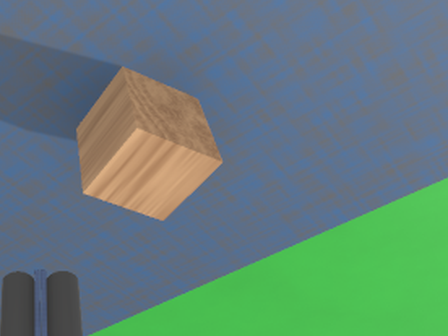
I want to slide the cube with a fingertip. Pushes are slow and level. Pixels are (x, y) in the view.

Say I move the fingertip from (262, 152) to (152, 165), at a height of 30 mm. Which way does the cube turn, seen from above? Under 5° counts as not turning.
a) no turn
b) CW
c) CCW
c
